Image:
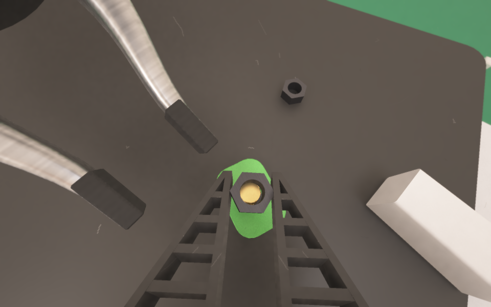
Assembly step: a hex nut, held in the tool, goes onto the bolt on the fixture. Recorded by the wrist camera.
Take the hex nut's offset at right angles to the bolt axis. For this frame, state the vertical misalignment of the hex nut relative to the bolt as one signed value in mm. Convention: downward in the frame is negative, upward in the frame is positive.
-1.1 mm

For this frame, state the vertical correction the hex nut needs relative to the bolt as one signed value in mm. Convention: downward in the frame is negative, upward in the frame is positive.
+1.1 mm

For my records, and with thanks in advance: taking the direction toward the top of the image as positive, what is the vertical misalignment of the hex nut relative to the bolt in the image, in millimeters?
-1.1 mm
